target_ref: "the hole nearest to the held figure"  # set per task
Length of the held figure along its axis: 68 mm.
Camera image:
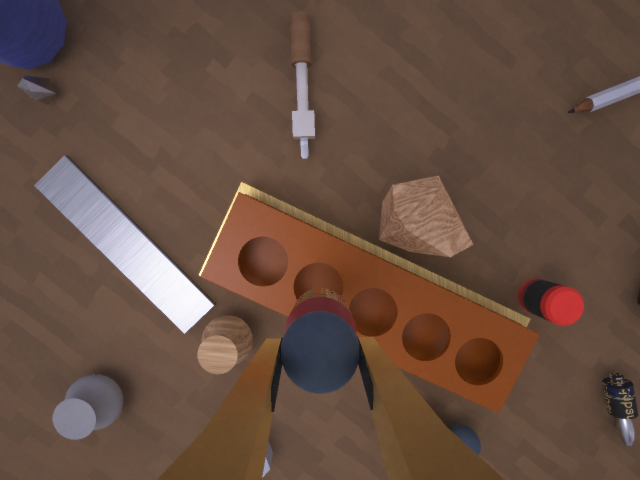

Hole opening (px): (318, 287)

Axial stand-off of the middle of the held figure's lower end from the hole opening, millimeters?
Unclear when looking along the axis: probably 26 to 48 mm. A side view would settle it.

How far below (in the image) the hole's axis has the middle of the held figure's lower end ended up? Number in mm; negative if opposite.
6.5

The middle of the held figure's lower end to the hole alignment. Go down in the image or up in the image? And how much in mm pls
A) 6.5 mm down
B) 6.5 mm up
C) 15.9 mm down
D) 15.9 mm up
B
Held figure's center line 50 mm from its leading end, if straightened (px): (324, 360)
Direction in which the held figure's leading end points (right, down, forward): [0.00, 0.03, 1.00]

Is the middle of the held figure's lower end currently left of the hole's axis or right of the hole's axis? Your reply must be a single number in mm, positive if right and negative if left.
0.4
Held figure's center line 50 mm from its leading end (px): (320, 345)

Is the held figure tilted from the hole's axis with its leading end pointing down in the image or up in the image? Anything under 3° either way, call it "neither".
Down

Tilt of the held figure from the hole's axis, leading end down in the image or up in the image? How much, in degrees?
Down, 6°
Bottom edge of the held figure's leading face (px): (320, 345)
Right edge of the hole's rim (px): (343, 287)
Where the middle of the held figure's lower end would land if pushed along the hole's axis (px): (319, 298)

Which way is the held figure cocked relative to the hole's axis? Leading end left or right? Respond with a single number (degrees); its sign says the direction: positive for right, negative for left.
1
